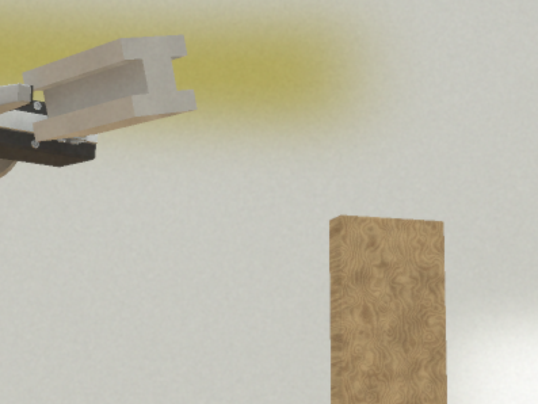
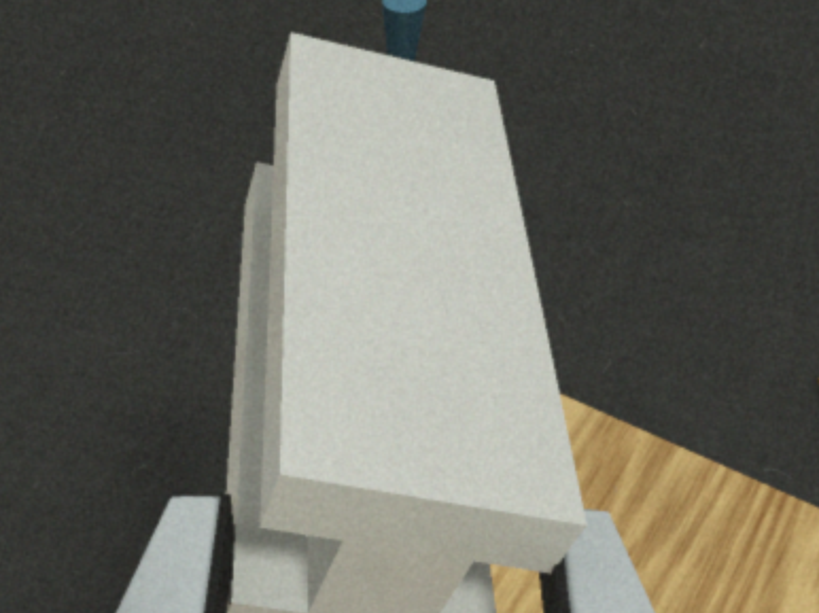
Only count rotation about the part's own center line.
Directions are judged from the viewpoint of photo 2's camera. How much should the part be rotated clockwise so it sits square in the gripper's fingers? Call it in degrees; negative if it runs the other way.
-16

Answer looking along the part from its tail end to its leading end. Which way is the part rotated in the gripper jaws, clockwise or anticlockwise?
clockwise

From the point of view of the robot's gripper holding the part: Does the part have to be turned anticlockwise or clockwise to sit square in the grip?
anticlockwise
